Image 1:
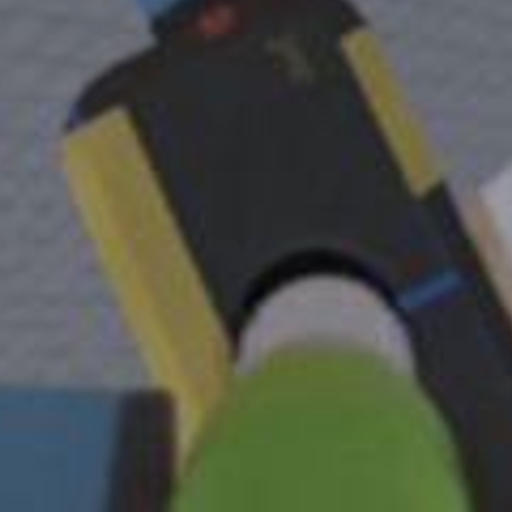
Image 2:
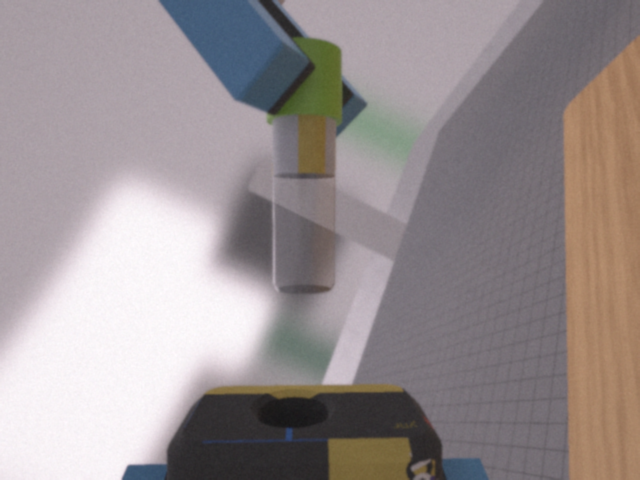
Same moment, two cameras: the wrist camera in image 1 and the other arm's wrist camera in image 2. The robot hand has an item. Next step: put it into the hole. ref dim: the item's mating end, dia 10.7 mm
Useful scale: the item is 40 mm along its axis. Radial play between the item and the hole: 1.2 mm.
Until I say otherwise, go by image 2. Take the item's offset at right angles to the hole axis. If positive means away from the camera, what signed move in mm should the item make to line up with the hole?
+2 mm
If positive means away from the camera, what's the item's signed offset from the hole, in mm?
-2 mm
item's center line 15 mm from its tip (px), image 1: [323, 428]
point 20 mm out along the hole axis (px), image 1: [315, 409]
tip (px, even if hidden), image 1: [324, 369]
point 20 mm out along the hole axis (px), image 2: [292, 296]
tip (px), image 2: [304, 289]
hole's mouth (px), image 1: [318, 347]
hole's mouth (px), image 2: [293, 406]
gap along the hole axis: 22 mm
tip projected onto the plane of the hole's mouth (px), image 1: [326, 308]
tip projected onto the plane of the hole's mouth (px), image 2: [304, 410]
